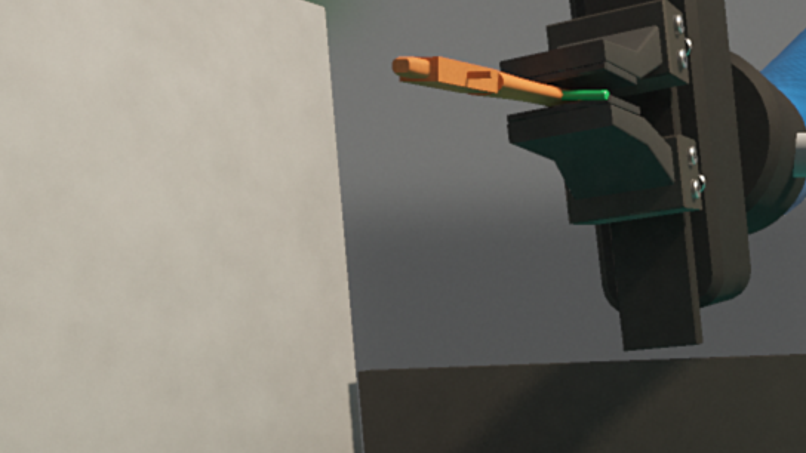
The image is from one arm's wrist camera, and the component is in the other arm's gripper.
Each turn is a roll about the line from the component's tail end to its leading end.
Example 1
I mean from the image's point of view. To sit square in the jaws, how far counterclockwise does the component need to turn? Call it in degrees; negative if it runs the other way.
10.6
